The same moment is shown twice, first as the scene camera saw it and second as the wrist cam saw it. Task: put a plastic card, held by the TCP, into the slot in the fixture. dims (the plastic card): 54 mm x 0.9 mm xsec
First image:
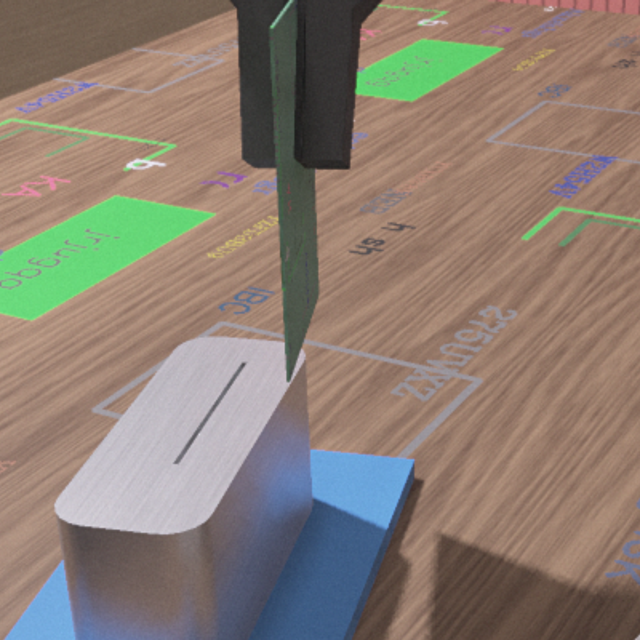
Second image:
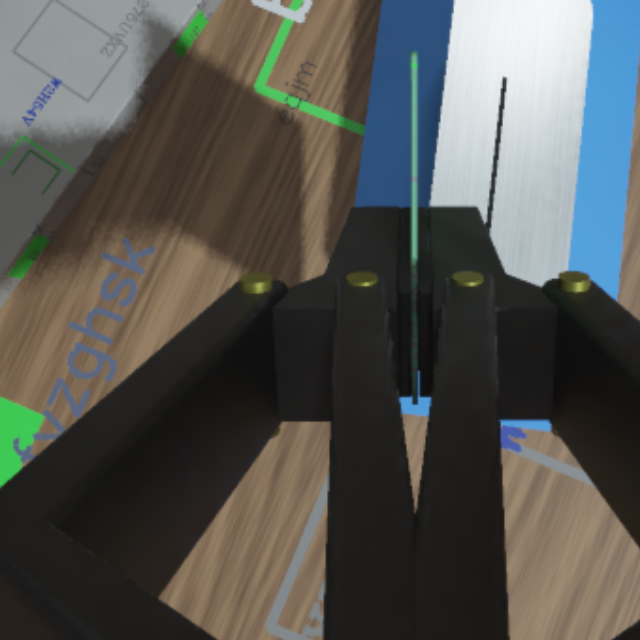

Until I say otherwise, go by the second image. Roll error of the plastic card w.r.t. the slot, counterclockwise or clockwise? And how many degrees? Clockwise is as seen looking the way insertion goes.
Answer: counterclockwise, 7°
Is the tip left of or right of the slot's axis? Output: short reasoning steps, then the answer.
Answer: Tip at (415, 270), slot at (493, 177)
Gap along the axis ≈ 9.2 mm
Pushed straight in, it lands at (415, 274)
Its miss has a component of 78.6 px left
Scale that way ≈ 3.9 px/mm
Offset = 78.6 / 3.9 = 20.2 mm
So: left
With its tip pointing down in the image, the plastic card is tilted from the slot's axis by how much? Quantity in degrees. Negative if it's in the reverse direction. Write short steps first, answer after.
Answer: Tip at (415, 270)
50 mm back along its center line: (415, 248)
If it were straight, that would be at (416, 245)
The difference has a component of 3.8 px down in the image
At about 5.21 px/mm, that's 3.8 / 5.21 = 0.7 mm
Its top leans asin(0.7 / 50) = 1° that way, so its tip points up in the image
So: -1
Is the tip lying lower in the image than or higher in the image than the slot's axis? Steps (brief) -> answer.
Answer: Tip at (415, 270), slot at (493, 177)
Gap along the axis ≈ 9.2 mm
Pushed straight in, it lands at (415, 274)
Its miss has a component of 96.3 px down in the image
Scale that way ≈ 3.86 px/mm
Offset = 96.3 / 3.86 = 24.9 mm
So: lower
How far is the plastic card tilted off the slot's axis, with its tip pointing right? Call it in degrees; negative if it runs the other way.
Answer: 0
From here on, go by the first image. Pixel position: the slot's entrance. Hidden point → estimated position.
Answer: (212, 410)
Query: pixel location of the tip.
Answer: (304, 336)
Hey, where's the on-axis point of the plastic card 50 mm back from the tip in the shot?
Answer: (296, 151)
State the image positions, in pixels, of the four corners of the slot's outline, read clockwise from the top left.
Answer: (241, 363), (245, 364), (179, 462), (174, 461)
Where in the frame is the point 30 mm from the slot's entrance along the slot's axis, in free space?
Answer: (202, 301)
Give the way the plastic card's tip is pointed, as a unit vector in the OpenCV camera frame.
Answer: [0.02, 0.88, 0.48]
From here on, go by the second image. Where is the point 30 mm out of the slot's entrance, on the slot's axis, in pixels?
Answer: (505, 151)
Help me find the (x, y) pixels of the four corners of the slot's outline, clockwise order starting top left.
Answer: (502, 80), (507, 80), (485, 278), (479, 278)
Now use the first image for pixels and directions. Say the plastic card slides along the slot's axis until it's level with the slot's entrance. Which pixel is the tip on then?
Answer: (305, 367)
